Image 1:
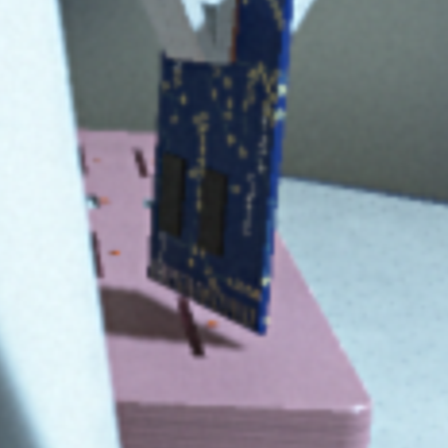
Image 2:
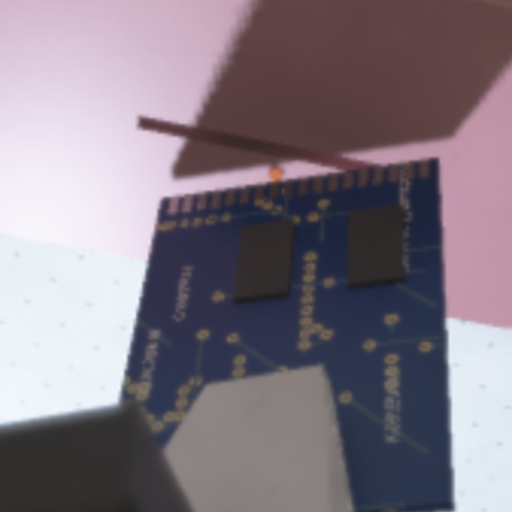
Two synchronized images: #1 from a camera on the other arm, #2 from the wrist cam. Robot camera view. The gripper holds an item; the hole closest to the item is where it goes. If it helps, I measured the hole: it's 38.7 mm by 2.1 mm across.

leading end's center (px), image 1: [203, 305]
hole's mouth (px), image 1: [189, 324]
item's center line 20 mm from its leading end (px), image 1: [212, 188]
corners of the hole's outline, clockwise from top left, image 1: [174, 294], [186, 295], [206, 357], [192, 356]
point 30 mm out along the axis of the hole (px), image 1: [201, 146]
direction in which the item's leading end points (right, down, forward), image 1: [-0.06, 0.96, 0.29]
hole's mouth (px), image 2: [281, 151]
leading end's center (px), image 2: [297, 181]
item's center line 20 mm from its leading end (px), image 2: [288, 283]
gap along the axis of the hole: 2.6 mm
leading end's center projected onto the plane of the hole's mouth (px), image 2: [298, 170]
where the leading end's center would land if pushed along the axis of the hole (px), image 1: [202, 320]

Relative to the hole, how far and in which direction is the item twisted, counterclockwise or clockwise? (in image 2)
It's twisted 24° counterclockwise.

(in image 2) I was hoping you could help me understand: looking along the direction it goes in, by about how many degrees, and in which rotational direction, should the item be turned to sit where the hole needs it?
24° clockwise

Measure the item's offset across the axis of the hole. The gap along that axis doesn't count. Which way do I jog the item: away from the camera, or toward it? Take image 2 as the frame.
toward

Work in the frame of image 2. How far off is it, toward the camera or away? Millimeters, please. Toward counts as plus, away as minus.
-2.8 mm

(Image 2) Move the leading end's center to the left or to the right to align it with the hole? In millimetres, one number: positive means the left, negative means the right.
2.6

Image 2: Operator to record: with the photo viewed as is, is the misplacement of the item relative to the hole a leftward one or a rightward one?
Rightward
